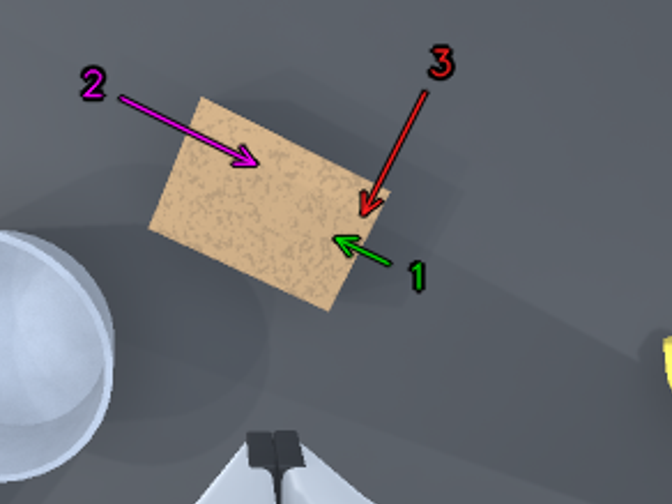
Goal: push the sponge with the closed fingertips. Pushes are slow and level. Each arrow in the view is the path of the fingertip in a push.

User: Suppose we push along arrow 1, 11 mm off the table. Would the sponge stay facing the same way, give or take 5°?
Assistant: Yes
